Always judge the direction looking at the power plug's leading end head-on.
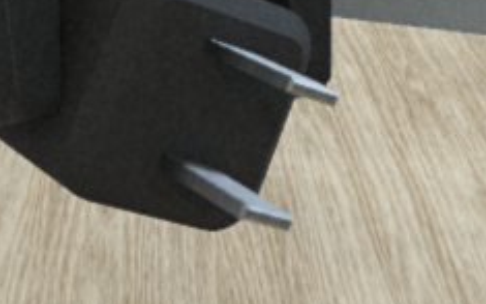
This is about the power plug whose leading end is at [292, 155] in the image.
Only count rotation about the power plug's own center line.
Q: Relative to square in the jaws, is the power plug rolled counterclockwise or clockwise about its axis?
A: clockwise
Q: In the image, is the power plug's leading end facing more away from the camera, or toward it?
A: toward
